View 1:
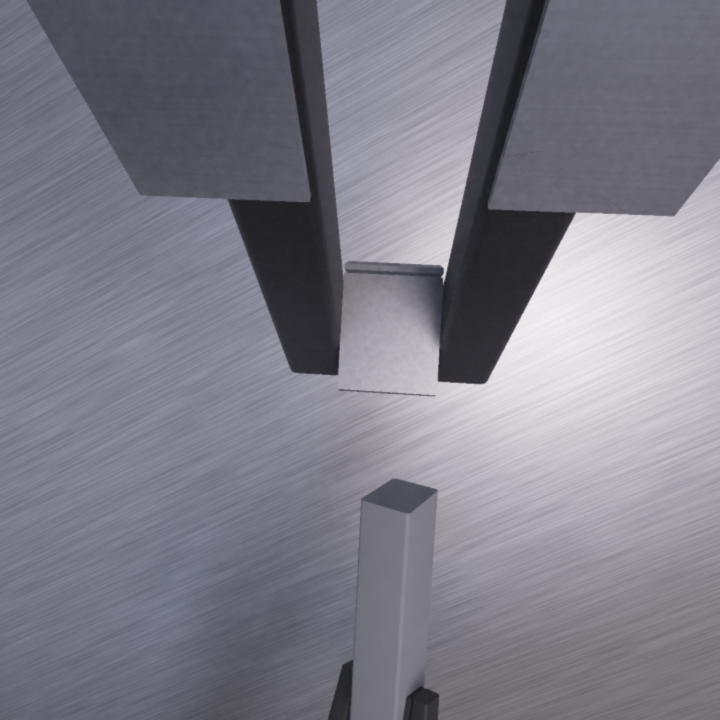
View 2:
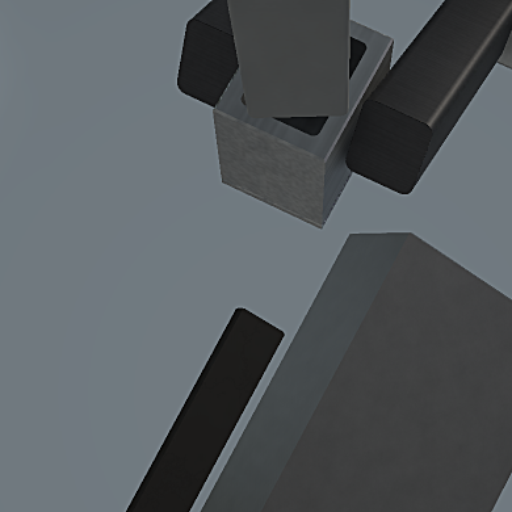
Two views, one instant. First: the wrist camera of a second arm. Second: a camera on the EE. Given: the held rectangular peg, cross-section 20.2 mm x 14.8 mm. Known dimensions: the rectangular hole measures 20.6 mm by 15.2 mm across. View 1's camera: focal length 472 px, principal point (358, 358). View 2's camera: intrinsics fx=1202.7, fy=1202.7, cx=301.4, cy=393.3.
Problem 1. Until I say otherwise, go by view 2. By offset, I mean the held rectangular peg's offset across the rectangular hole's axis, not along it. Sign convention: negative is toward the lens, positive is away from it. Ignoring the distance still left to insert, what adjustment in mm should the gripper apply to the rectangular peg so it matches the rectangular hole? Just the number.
15.1
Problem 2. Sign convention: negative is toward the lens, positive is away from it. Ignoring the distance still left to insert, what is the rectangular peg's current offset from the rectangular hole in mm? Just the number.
-15.1
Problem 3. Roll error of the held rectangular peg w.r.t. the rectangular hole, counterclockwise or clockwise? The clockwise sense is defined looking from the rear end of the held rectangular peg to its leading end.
Counterclockwise
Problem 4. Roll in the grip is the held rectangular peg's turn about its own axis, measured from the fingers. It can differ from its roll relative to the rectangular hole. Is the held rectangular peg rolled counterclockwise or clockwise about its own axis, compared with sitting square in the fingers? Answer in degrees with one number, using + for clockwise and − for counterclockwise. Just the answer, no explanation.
0
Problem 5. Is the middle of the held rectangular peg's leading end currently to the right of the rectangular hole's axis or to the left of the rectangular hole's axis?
Left
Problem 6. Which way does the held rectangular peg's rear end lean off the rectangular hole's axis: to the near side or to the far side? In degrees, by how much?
5° to the near side
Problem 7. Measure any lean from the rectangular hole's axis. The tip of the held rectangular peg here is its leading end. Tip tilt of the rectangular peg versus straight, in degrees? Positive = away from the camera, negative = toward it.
+5°
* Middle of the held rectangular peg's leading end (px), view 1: (400, 494)
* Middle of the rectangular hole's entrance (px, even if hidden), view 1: (386, 388)
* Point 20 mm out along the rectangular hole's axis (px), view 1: (382, 467)
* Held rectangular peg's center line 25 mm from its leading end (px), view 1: (395, 577)
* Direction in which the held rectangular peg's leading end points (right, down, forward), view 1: [0.05, -0.99, -0.12]
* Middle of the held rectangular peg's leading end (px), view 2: (297, 52)
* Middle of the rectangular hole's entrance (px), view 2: (304, 73)
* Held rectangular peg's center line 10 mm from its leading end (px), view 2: (294, 18)
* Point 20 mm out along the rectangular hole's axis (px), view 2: (305, 6)
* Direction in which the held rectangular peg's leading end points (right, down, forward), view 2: [0.03, 0.19, 0.98]
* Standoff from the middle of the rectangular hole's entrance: 30.7 mm
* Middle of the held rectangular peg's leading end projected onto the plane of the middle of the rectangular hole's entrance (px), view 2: (296, 151)
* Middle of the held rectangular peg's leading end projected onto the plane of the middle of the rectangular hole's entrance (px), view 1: (407, 385)
